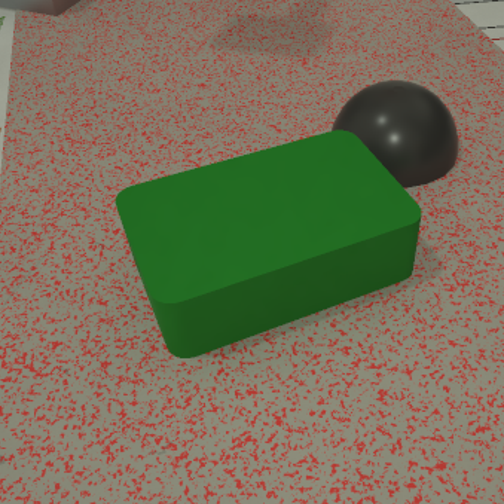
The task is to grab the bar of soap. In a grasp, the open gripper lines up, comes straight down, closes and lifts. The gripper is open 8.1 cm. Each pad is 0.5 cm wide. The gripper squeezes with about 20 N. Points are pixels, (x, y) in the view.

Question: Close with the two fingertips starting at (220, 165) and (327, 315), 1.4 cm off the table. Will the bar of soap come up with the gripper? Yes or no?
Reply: Yes
